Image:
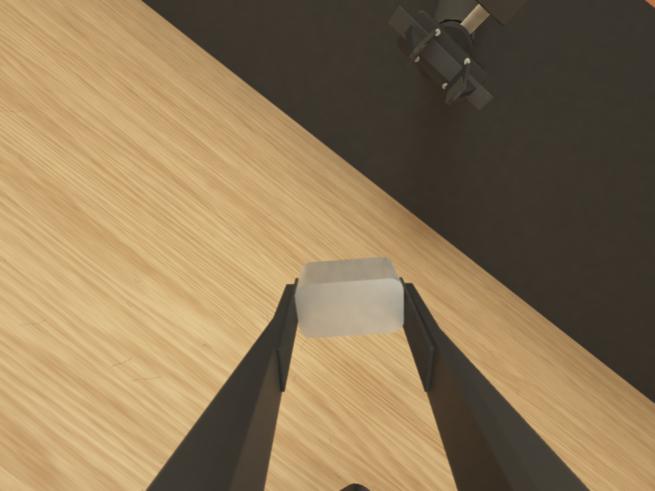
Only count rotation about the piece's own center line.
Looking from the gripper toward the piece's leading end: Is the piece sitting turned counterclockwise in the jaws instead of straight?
Yes
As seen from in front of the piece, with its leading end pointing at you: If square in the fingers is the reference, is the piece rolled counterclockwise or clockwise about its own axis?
Clockwise
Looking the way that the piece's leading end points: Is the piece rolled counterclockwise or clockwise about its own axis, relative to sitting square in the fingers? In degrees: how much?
4.1° counterclockwise
